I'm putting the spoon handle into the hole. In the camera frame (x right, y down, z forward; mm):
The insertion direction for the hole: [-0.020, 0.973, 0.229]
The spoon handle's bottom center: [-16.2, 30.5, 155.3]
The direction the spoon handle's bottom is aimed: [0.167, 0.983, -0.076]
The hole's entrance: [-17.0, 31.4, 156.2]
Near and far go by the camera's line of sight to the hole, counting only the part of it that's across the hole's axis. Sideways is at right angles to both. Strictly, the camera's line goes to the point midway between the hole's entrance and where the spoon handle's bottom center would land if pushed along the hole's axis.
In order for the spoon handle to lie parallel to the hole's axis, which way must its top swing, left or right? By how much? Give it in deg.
9° right

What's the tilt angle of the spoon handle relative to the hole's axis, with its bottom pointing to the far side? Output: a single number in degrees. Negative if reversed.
-19

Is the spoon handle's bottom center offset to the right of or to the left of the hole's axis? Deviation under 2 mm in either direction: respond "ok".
ok

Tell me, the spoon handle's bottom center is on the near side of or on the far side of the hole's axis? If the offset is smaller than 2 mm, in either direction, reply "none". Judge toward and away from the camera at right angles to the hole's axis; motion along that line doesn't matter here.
none
